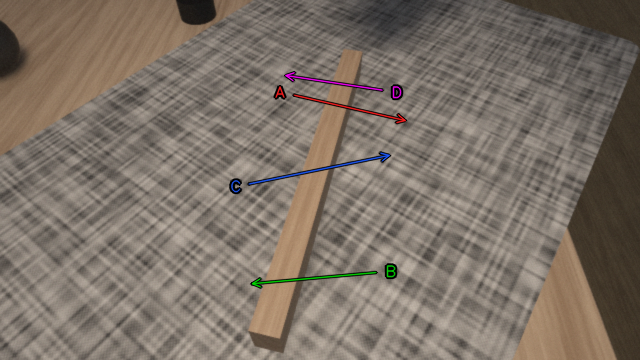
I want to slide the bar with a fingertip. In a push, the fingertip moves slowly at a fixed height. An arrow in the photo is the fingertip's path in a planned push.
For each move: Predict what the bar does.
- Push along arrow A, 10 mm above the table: It slides, and turns clockwise by about 30° (seen from above).
